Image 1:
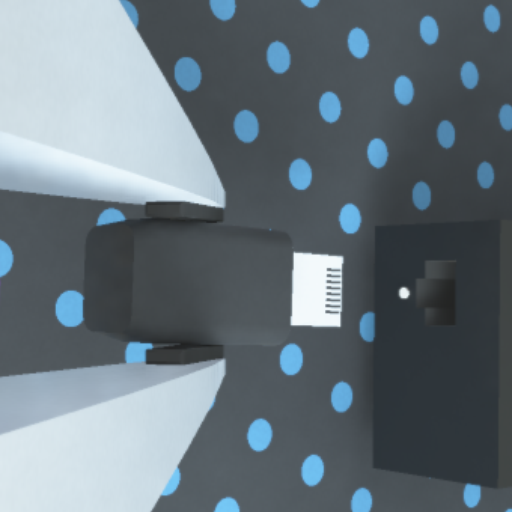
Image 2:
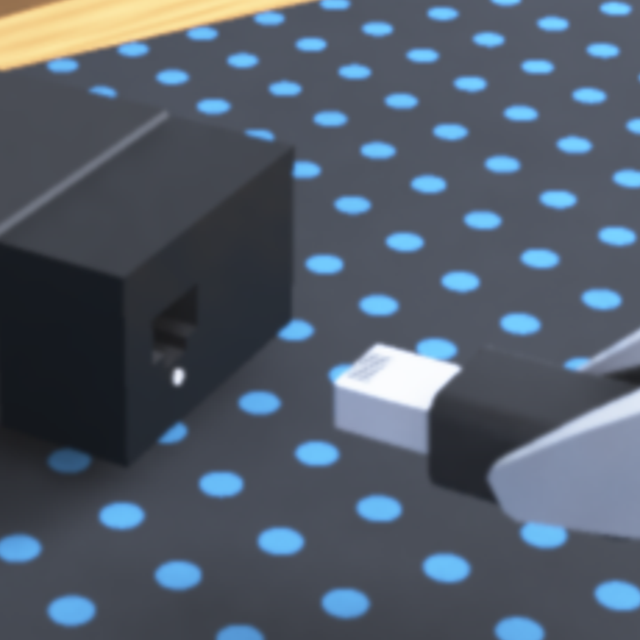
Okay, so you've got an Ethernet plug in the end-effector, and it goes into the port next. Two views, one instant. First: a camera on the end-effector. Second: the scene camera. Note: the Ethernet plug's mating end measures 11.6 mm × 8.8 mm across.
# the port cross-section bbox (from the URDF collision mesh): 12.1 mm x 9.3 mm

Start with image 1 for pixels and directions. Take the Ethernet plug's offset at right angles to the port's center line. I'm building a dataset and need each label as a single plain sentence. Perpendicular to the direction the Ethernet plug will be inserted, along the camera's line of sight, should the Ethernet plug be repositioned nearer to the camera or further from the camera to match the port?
It should be repositioned nearer to the camera.
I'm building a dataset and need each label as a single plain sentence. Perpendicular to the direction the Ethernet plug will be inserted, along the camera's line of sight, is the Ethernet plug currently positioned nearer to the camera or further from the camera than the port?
It is positioned further from the camera.
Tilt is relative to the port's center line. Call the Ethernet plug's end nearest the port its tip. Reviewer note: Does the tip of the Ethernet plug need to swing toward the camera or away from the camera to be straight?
The tip needs to swing 2° toward the camera.
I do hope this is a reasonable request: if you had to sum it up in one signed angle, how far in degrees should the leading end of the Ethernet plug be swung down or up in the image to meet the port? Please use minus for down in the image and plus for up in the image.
+2°
